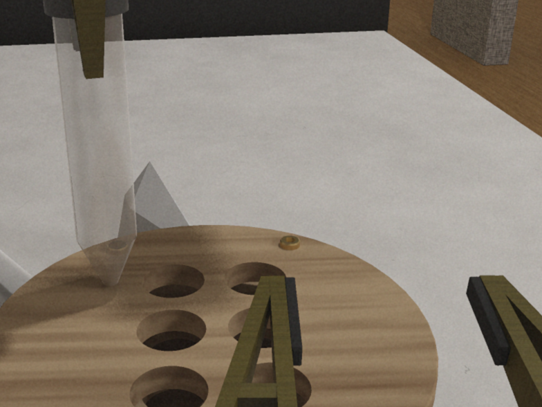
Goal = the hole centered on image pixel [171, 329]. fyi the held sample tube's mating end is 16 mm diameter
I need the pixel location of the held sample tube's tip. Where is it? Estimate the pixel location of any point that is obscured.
[110, 281]

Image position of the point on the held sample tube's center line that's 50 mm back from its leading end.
[95, 107]

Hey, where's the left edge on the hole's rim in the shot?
[136, 332]

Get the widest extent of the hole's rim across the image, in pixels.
70 px

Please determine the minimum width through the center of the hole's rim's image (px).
41 px

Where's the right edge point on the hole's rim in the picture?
[206, 326]

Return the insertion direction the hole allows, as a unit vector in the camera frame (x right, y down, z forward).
[0.01, 0.91, 0.42]

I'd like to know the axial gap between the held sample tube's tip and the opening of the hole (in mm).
1 mm

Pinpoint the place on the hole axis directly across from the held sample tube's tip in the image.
[171, 324]

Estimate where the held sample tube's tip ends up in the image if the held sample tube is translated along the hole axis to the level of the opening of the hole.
[111, 286]

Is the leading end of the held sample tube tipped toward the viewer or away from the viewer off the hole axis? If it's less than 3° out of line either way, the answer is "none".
none

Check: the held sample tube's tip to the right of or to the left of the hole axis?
Left

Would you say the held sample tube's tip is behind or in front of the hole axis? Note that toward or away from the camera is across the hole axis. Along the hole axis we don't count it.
Behind

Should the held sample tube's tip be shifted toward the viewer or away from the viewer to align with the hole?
Toward

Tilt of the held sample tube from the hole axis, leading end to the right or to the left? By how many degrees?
0°

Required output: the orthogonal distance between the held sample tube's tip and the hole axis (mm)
27 mm
